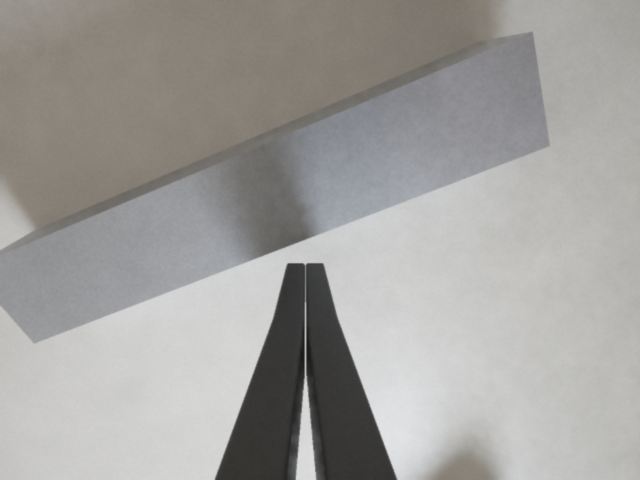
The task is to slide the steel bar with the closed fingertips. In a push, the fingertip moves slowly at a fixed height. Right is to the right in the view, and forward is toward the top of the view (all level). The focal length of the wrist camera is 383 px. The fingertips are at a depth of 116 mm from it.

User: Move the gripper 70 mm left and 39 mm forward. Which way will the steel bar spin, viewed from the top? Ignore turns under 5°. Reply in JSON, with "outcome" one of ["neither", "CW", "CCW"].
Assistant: {"outcome": "CW"}

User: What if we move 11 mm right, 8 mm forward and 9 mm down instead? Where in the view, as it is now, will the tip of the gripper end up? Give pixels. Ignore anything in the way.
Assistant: [339, 252]
